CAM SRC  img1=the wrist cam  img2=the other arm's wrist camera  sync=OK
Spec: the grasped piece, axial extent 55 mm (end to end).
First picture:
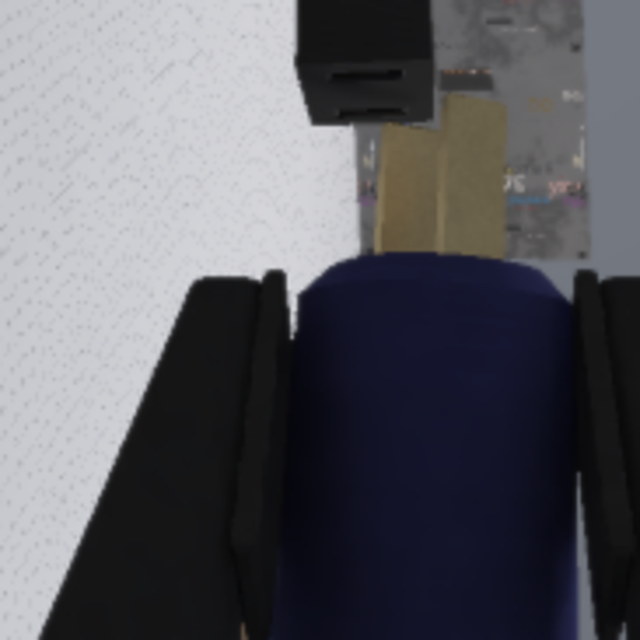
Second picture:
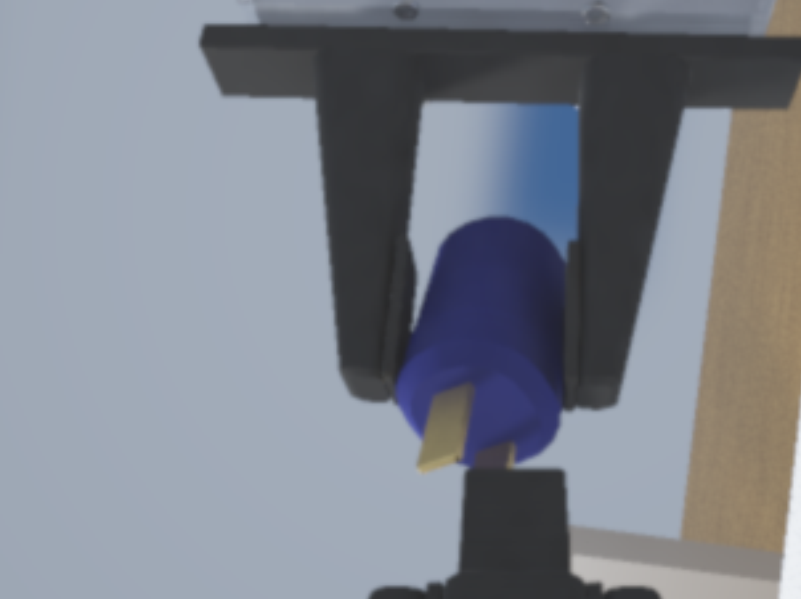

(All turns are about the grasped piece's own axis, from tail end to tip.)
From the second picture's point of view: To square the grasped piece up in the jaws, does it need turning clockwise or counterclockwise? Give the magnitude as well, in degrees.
29° clockwise

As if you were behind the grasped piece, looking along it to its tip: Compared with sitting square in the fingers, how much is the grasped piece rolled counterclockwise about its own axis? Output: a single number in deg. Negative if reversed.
-29
